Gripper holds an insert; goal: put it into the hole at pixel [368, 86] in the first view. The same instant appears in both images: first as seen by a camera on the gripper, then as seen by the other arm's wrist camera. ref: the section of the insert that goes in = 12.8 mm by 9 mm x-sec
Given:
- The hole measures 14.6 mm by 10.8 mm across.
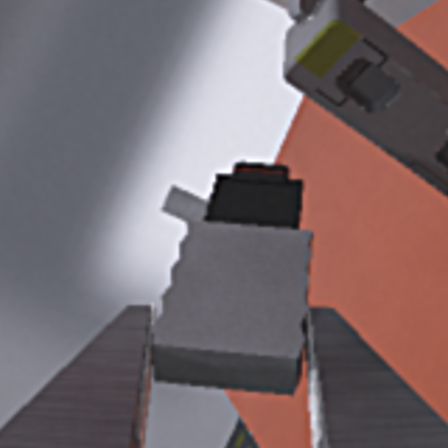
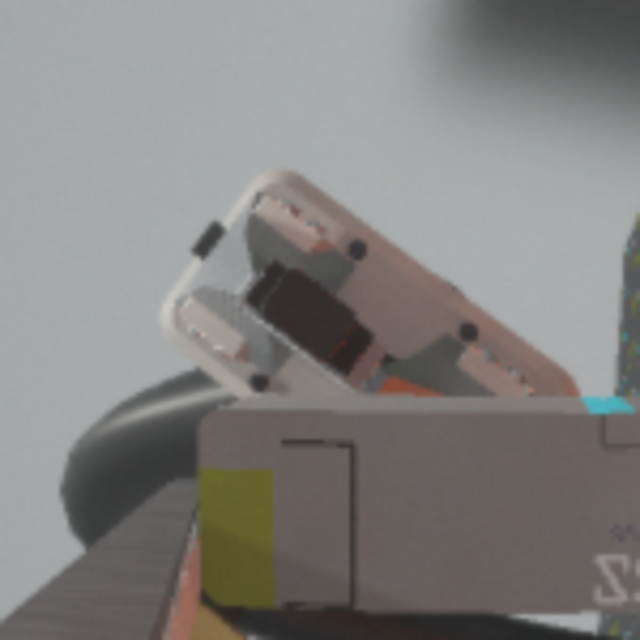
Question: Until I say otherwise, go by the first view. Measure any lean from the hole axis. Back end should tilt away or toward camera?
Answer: away
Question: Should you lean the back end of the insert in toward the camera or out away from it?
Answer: away
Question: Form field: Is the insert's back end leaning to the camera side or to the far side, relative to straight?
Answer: The back end leans 9° to the camera side.
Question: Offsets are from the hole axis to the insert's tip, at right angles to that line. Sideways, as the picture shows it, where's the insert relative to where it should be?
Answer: Too far left
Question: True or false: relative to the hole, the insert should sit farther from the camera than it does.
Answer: False
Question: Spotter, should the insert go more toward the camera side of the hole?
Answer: Yes
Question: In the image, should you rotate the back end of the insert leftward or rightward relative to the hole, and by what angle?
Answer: Rightward, 2°
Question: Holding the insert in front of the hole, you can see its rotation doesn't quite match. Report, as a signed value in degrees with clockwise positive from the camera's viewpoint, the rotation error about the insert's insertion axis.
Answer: -36 degrees
